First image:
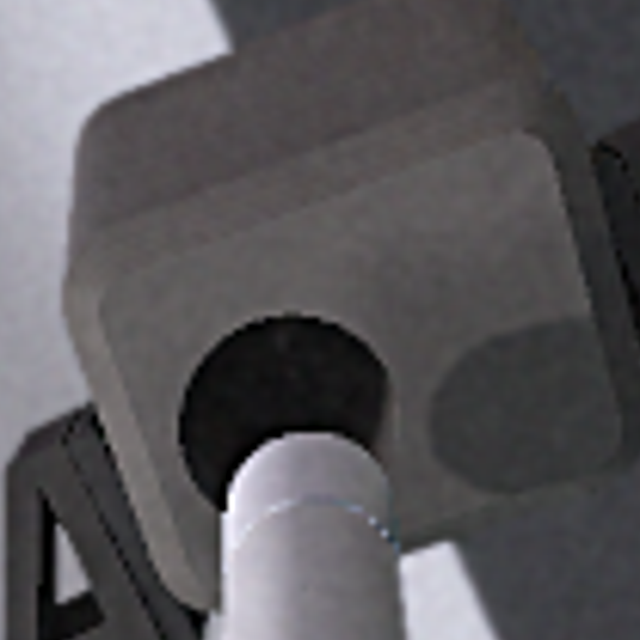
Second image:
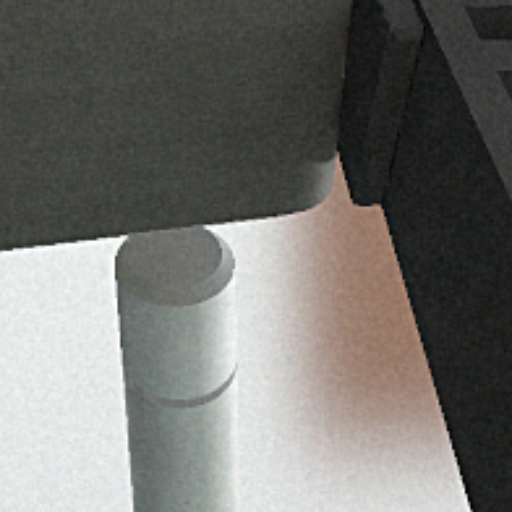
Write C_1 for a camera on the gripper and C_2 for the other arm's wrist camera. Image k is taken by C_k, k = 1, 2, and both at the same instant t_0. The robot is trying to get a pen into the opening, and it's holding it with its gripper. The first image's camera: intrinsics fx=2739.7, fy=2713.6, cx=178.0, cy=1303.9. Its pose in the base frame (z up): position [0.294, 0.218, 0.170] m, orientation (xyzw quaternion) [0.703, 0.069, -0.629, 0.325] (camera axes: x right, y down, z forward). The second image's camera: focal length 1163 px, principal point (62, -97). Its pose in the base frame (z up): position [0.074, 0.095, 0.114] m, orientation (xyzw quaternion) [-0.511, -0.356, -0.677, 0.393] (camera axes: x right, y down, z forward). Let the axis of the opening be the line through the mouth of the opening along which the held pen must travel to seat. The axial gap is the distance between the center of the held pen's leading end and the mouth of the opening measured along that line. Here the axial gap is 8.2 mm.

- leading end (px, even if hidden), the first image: (309, 508)
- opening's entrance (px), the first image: (289, 427)
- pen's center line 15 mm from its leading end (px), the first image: (314, 610)
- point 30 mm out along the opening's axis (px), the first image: (315, 602)
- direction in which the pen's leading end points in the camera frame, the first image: [0.02, -0.61, 0.80]
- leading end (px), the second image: (173, 252)
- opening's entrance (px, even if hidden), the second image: (169, 153)
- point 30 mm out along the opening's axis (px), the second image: (164, 414)
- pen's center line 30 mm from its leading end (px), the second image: (185, 504)
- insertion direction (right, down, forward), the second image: [-0.03, -0.89, -0.45]
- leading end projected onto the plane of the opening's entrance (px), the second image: (175, 173)
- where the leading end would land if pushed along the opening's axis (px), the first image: (303, 464)
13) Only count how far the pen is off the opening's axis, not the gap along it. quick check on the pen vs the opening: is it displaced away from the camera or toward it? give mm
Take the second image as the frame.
toward the camera, 2.4 mm
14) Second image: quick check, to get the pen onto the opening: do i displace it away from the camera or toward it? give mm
away from the camera, 2.4 mm
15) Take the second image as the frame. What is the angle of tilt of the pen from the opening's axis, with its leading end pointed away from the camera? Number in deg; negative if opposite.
+1
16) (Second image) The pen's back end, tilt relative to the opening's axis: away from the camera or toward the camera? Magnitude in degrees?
toward, 1°
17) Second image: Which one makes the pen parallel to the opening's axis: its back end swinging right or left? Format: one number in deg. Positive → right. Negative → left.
-3
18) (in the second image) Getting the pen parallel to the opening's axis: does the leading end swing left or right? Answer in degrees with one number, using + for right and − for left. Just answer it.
+3
